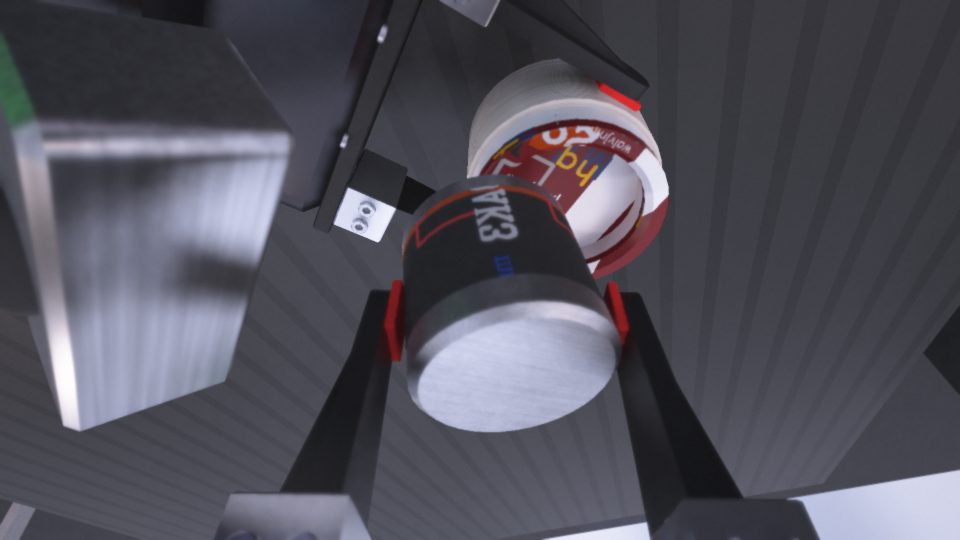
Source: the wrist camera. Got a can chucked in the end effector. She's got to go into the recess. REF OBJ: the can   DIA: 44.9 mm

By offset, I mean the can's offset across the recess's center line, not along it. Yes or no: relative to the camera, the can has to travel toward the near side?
No
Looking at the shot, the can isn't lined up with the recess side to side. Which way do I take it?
Right
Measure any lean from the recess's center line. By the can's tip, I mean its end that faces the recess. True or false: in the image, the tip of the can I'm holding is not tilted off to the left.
False
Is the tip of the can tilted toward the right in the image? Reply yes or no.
no
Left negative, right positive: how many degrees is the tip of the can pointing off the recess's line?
-9°
